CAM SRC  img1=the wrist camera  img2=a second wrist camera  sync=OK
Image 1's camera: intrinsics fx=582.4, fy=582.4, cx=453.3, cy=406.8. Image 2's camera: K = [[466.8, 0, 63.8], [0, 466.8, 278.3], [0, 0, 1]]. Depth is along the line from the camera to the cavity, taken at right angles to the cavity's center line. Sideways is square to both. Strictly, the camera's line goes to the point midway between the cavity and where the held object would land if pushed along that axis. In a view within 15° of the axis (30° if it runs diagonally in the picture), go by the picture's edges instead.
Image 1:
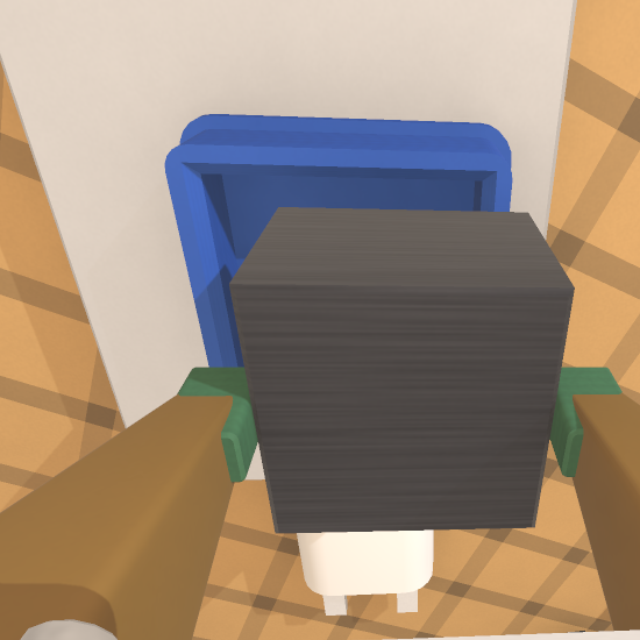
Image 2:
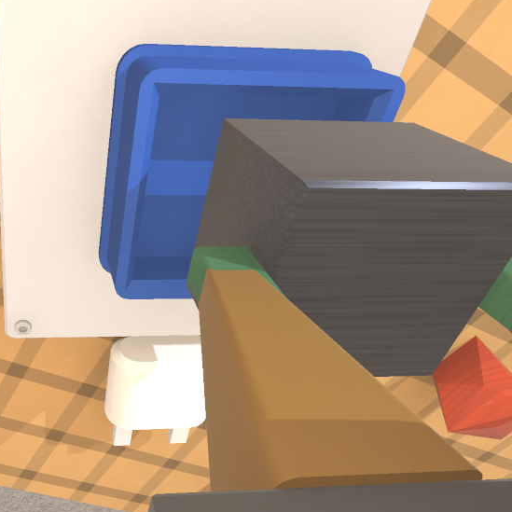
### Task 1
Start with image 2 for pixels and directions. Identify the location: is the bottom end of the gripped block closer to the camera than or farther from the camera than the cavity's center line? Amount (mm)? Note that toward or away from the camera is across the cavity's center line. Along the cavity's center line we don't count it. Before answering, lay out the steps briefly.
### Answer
Image 2: leading end at [287, 209], cavity at [244, 201]
Image 1: leading end at [406, 320], cavity at [351, 310]
Let g be the gap along the axis, d the offset away from image 2's camera, and s the offset to the right in image 2
s ≈ 5.1 mm
In image 2 it looks 7.5 mm out along the axis: 0.57 g + 0.82 d - 0.03 s = 7.5
In image 1 it looks 9.8 mm across the axis (right is positive): 0.9 d + 0.45 s = 9.8
Solving: g = 1.4 mm, d = 8.3 mm
Answer: farther, 8.3 mm
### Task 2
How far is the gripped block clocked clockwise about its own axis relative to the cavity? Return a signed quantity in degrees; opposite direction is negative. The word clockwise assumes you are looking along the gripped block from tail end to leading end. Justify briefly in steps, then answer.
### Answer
Across its leading end, its midline runs from [263, 279] to [316, 123]
Matched to the cavity, that would run from [263, 279] to [316, 123]
So it's rolled about 0°
Answer: 0
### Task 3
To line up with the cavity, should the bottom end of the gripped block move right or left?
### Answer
left
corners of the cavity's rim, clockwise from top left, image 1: [196, 176], [483, 183], [468, 412], [243, 414]
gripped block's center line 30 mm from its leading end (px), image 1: [406, 417]
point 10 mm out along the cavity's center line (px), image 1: [346, 336]
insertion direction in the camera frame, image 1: [-0.07, -0.56, 0.83]
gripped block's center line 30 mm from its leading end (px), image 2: [369, 286]
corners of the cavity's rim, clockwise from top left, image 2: [162, 93], [380, 99], [307, 283], [133, 284]
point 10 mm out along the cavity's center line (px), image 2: [263, 222]
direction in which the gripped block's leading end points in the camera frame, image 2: [-0.07, -0.56, 0.83]
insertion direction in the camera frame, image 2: [-0.07, -0.56, 0.83]
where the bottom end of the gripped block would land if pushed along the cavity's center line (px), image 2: [284, 206]
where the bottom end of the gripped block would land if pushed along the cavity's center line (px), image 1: [406, 317]
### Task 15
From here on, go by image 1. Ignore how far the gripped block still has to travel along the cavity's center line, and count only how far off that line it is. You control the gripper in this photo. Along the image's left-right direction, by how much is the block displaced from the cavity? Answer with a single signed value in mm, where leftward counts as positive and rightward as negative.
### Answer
-9.8 mm
